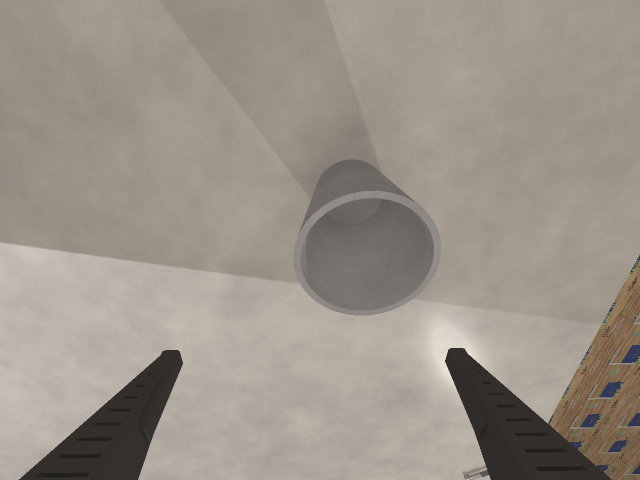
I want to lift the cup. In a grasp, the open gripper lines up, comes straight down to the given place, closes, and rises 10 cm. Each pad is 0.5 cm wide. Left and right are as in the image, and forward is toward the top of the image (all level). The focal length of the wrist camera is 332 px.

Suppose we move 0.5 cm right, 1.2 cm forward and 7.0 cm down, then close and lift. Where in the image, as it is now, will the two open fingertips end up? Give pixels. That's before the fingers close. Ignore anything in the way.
[230, 238] and [415, 238]

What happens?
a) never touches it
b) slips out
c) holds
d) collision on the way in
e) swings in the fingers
d

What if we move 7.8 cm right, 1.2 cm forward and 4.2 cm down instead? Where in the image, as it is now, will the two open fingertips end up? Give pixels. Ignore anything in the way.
[372, 267] and [582, 266]

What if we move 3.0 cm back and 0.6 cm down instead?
[200, 393] and [429, 391]
